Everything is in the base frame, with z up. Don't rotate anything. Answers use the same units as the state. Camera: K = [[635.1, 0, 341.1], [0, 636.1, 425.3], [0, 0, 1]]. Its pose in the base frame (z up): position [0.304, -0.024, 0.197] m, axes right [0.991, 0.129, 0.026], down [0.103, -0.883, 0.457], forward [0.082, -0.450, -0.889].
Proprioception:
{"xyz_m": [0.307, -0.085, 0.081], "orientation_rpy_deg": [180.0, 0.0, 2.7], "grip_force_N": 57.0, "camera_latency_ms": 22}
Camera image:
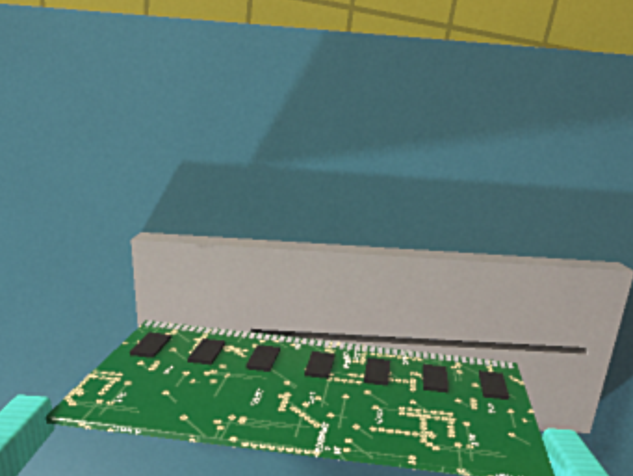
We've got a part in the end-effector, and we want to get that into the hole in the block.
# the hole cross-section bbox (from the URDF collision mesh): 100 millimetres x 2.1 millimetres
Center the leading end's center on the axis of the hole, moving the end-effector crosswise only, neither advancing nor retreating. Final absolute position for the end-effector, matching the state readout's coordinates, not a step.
[0.335, -0.087, 0.081]

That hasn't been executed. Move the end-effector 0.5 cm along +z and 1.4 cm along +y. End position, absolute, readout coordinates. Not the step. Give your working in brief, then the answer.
Now at [0.307, -0.085, 0.081]
Move by [0.000, 0.014, 0.005]
x: 0.307 + 0.000 = 0.307
y: -0.085 + 0.014 = -0.071
z: 0.081 + 0.005 = 0.086
Final answer: [0.307, -0.071, 0.086]

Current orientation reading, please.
[180.0, 0.0, 2.7]
